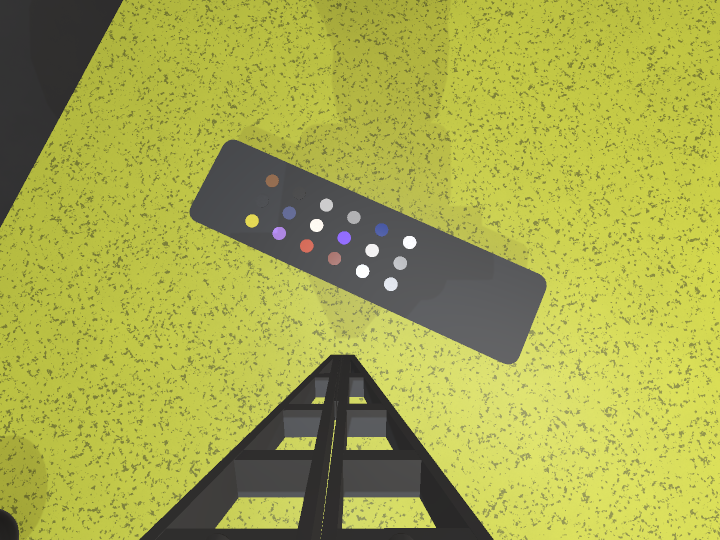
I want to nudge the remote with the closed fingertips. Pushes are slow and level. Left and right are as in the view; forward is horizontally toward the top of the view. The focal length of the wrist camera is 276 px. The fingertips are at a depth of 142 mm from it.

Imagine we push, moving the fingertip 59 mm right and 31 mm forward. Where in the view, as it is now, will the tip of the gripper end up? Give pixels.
(455, 301)

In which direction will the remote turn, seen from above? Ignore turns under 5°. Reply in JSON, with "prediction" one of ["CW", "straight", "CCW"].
{"prediction": "CCW"}
